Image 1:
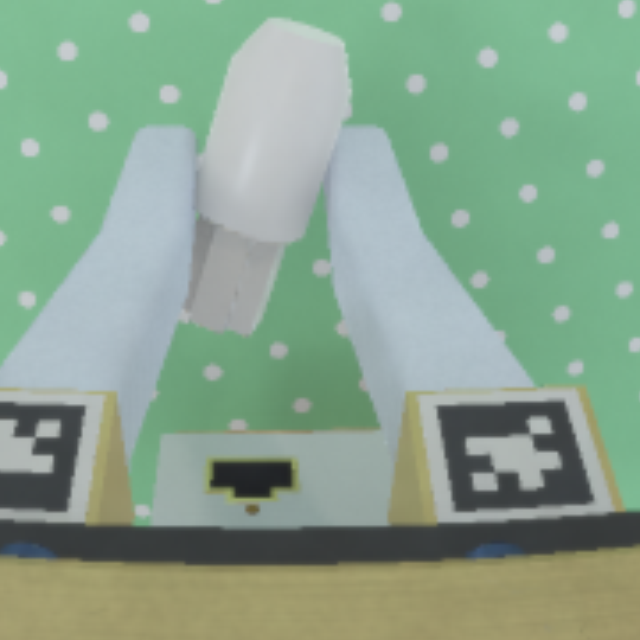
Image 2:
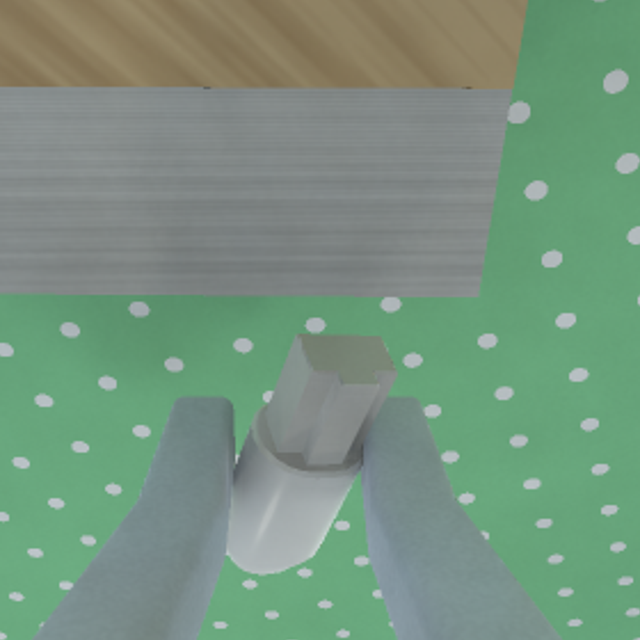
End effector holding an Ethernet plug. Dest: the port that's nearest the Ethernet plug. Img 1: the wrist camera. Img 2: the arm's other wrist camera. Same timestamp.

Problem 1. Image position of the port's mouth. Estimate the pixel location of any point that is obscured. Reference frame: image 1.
(251, 474)
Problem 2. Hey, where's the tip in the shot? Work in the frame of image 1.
(217, 313)
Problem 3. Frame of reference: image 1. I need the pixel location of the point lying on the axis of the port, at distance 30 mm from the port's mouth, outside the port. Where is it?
(249, 298)
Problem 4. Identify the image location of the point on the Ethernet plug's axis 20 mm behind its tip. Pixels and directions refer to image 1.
(257, 184)
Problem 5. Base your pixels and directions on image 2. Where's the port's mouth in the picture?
(311, 168)
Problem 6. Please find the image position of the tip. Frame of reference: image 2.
(347, 352)
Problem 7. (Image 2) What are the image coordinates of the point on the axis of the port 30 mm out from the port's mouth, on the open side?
(309, 386)
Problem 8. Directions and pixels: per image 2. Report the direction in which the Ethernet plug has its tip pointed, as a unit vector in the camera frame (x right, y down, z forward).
[0.28, -0.66, -0.70]
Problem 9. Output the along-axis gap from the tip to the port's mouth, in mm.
26.5
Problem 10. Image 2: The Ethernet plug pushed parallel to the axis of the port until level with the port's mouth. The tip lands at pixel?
(356, 156)
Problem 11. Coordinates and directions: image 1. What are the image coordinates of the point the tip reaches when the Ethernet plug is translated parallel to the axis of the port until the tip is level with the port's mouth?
(221, 465)
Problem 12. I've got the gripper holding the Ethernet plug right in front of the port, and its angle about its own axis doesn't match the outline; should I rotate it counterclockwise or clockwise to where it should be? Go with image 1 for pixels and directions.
Rotate it 17° counterclockwise.
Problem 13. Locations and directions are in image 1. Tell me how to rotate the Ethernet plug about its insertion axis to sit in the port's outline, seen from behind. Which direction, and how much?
Counterclockwise, 17 degrees
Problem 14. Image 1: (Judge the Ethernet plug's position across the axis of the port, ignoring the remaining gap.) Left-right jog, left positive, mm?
-4.6 mm
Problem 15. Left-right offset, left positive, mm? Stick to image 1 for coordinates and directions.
4.6 mm
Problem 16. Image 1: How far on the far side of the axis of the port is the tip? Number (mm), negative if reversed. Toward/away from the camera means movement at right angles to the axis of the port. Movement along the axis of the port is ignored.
2.4
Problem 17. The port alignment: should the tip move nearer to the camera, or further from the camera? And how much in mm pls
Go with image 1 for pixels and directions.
2.4 mm nearer
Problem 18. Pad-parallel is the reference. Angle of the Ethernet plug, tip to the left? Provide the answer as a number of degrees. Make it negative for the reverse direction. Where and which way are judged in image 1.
16
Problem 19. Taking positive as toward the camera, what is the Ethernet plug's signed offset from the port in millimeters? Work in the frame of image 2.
-2.5 mm
